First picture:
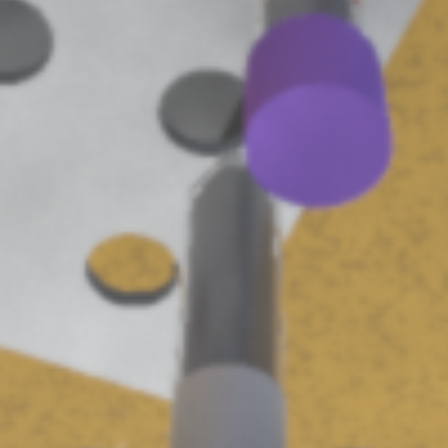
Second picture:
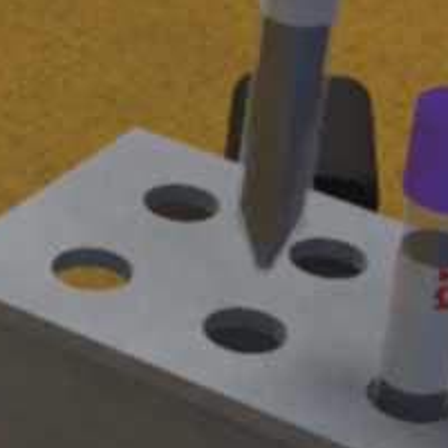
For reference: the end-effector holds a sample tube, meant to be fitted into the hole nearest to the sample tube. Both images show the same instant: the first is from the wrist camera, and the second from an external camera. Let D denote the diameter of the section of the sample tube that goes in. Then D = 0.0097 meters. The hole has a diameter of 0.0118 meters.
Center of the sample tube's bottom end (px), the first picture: [233, 159]
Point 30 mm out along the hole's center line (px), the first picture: [201, 275]
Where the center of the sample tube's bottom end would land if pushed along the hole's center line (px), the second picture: [252, 343]
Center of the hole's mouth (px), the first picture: [209, 113]
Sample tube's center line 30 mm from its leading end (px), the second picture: [290, 68]
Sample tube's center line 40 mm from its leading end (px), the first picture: [228, 423]
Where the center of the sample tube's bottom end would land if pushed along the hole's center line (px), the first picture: [234, 103]
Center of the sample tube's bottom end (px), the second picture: [262, 270]

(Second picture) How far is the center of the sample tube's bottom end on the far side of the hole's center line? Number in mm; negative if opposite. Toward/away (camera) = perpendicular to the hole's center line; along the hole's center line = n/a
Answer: -3

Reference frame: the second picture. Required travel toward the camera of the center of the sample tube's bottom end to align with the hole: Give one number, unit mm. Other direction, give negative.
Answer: -3
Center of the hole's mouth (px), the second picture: [245, 330]
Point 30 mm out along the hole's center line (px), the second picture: [270, 137]
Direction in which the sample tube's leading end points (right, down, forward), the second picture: [-0.07, 0.87, 0.49]

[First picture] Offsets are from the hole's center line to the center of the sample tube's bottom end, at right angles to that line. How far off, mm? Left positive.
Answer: -3 mm
